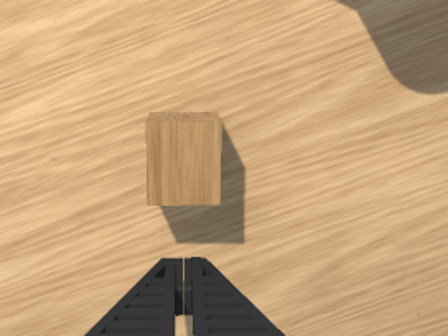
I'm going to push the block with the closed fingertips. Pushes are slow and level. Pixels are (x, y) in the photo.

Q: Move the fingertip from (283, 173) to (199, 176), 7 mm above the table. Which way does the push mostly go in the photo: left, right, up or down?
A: left

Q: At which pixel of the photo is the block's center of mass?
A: (183, 156)

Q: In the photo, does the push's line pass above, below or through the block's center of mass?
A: Below it

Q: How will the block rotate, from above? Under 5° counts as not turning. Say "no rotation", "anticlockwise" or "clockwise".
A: clockwise
